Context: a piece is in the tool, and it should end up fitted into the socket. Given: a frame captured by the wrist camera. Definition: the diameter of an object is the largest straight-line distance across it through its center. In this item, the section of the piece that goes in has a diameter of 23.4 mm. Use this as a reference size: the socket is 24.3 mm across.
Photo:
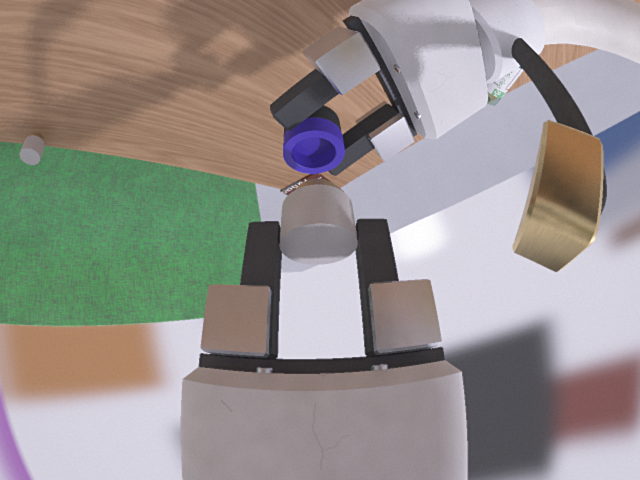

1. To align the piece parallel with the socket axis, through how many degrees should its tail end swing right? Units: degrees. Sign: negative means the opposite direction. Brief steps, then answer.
Leading end at [316, 194]
30 mm back along its center line: [318, 244]
If it were straight, that would be at [320, 248]
The difference has a component of 1.2 px left
At about 2.23 px/mm, that's 1.2 / 2.23 = 0.5 mm
Its tail end leans asin(0.5 / 30) = 1° that way, so its leading end points right
So: 1

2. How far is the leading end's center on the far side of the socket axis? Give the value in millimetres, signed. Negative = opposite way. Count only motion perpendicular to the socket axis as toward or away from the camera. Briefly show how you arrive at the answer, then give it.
Leading end at [316, 194], socket at [313, 154]
Gap along the axis ≈ 23.9 mm
Pushed straight in, it lands at [314, 160]
Its miss has a component of 6.4 px farther from the camera
Scale that way ≈ 1.22 px/mm
Offset = 6.4 / 1.22 = 5.2 mm
So: 5.2

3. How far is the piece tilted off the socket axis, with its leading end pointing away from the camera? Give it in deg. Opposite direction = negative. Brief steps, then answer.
Leading end at [316, 194]
30 mm back along its center line: [318, 244]
If it were straight, that would be at [320, 248]
The difference has a component of 3.5 px closer to the camera
At about 0.9 px/mm, that's 3.5 / 0.9 = 3.9 mm
Its tail end leans asin(3.9 / 30) = 7° that way, so its leading end points farther from the camera
So: 7

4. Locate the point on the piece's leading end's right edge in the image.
[338, 193]

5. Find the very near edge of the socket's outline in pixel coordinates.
[312, 137]

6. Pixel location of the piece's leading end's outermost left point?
[295, 195]

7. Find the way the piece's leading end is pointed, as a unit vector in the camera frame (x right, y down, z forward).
[-0.04, -0.84, 0.54]
